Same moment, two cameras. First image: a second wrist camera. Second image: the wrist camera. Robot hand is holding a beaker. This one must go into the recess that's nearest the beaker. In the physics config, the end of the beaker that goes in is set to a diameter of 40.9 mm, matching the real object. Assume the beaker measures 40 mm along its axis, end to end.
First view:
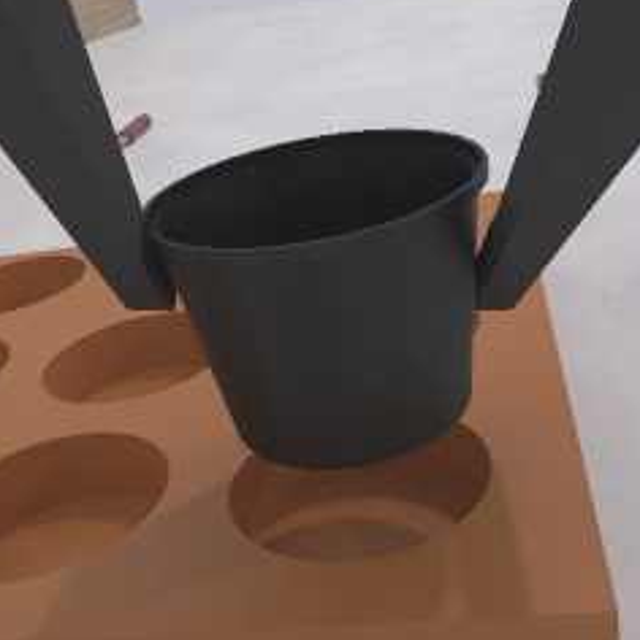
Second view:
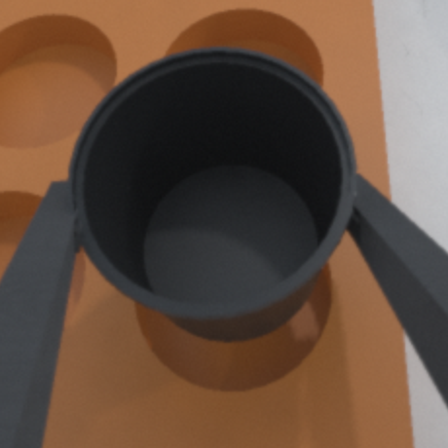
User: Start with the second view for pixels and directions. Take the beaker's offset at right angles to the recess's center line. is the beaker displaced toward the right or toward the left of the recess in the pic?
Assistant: toward the right
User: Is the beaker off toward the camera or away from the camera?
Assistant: away from the camera
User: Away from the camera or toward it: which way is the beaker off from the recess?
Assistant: away
